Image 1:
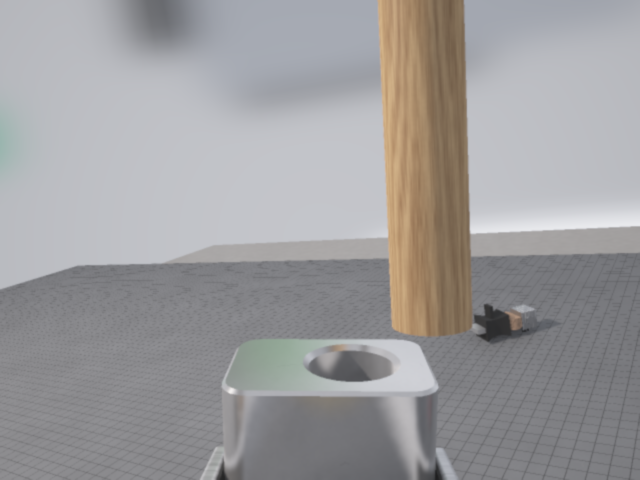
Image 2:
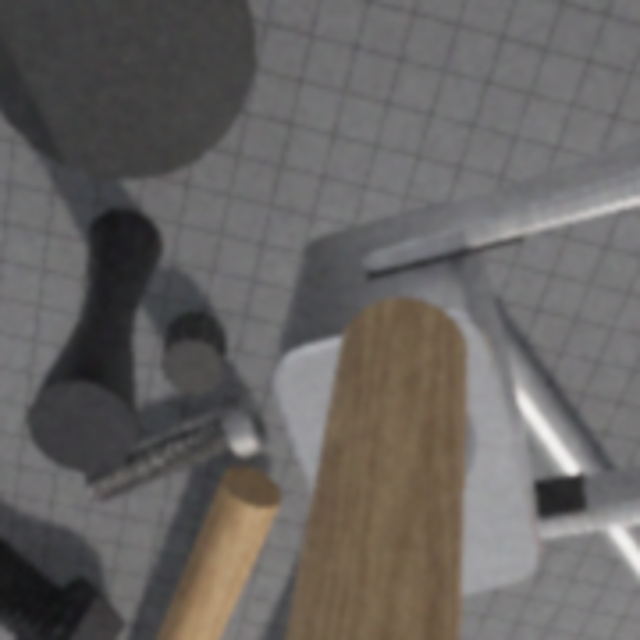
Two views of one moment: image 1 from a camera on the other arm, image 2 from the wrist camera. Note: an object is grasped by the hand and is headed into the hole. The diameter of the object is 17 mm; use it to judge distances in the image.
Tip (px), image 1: (431, 324)
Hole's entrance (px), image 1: (351, 361)
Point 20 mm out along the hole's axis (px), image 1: (352, 275)
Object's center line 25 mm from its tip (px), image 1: (427, 208)
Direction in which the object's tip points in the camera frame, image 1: [0.06, 0.99, 0.12]
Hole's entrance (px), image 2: (399, 445)
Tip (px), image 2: (403, 358)
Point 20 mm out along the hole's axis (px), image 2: (397, 512)
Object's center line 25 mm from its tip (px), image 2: (393, 456)
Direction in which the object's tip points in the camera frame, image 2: [0.08, -0.63, 0.77]
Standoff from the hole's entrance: 10.6 mm
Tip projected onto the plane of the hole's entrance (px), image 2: (404, 327)
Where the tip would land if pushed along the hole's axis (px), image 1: (430, 371)
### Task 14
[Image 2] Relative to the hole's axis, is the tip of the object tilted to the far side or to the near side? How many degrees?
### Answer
4° to the near side
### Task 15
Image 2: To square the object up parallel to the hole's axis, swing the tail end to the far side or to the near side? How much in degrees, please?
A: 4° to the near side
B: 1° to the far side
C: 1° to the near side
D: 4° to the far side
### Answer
A
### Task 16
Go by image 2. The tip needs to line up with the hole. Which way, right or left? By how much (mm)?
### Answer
0.3 mm left
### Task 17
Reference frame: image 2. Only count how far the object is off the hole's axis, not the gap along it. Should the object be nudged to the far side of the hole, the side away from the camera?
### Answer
Yes
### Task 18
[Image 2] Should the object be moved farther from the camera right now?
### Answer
Yes
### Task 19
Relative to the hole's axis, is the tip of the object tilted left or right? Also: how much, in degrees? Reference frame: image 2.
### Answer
2° right
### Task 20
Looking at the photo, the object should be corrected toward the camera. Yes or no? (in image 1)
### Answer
No
